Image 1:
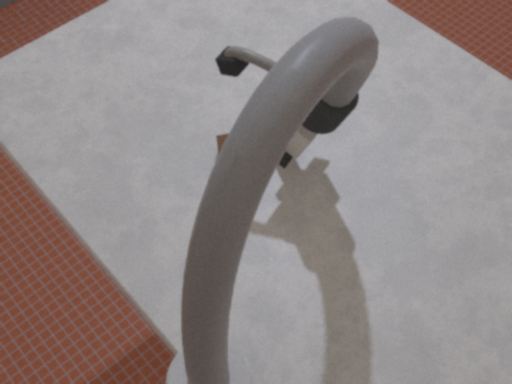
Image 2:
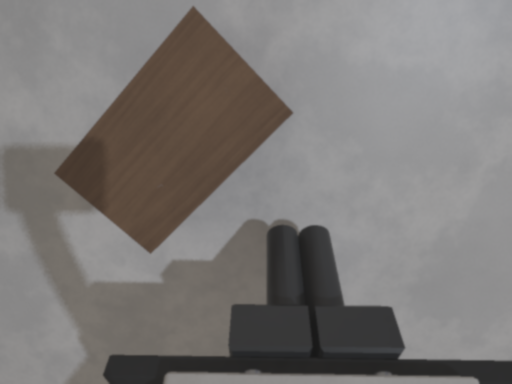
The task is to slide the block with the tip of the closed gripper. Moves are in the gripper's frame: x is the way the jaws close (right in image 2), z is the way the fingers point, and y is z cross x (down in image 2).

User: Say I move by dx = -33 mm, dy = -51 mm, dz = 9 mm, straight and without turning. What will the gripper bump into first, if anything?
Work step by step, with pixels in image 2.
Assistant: Path of the gripper's tip: (296, 239) to (211, 120)
Height above the table: 15 mm to 27 mm
After 30 mm, a finger hits the block at (228, 174).
Answer: The block

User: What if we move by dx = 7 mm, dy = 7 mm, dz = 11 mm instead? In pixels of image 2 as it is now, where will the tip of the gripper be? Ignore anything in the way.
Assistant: (309, 230)

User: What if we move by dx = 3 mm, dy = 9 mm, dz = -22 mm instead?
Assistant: (308, 296)

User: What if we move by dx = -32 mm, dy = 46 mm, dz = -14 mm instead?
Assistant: (226, 323)

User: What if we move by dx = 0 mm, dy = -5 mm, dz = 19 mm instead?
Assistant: (294, 201)

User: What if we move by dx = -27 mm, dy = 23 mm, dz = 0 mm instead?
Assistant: (235, 270)

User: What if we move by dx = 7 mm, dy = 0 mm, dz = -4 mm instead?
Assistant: (313, 246)
